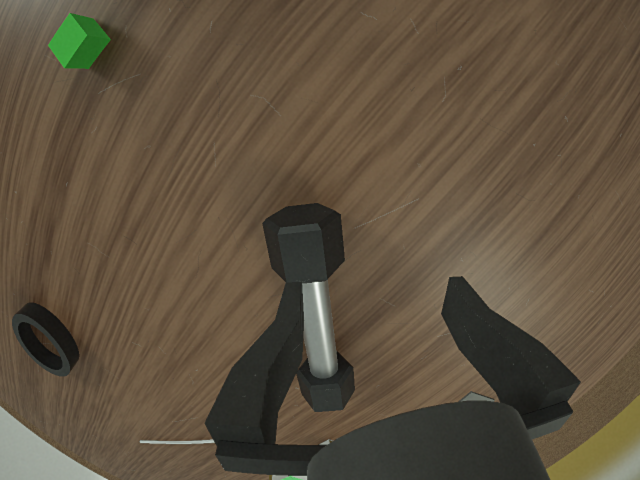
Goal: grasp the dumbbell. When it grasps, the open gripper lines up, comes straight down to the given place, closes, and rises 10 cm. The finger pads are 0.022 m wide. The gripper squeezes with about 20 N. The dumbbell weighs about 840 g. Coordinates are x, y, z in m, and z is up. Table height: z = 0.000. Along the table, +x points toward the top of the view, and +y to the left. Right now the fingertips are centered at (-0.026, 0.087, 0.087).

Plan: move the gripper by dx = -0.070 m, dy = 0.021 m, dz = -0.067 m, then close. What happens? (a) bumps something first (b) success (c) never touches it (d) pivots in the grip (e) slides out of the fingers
b

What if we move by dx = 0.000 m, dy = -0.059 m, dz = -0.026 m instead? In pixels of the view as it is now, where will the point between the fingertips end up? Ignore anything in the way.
(468, 269)

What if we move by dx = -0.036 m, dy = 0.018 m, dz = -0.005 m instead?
(336, 348)

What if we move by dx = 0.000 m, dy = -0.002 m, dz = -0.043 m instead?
(367, 257)

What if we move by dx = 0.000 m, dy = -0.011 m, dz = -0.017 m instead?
(391, 280)

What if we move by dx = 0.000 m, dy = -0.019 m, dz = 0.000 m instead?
(415, 298)

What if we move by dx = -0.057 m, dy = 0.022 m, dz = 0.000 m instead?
(328, 379)

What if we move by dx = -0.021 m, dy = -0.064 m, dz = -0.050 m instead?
(452, 278)
